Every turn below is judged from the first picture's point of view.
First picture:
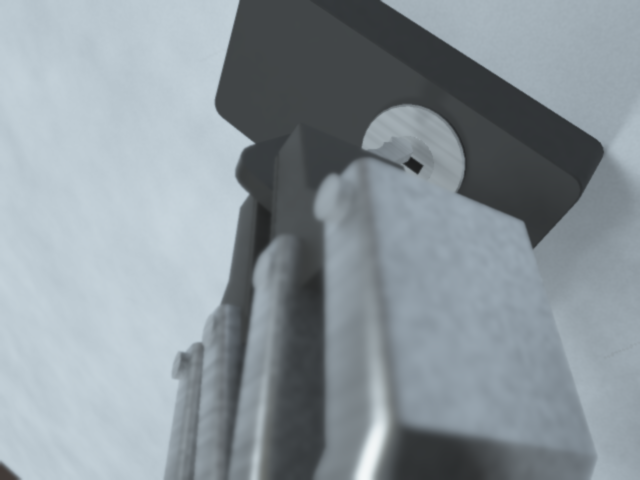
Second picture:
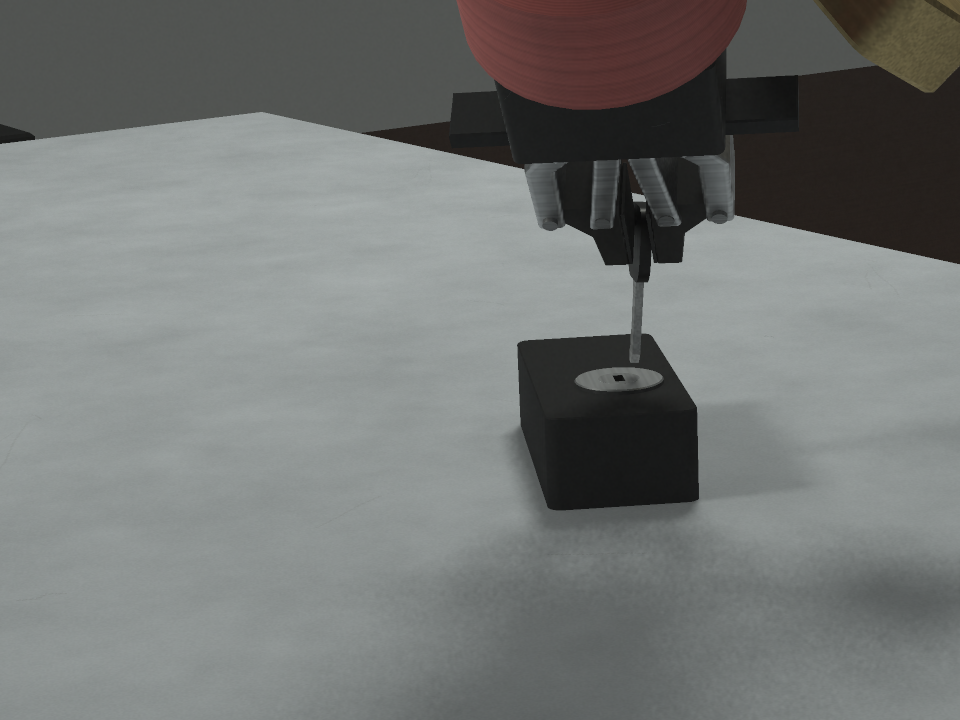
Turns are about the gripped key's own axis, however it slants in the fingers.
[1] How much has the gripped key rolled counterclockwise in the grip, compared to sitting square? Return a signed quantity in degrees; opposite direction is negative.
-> +13.6
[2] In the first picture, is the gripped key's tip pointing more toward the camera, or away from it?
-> away
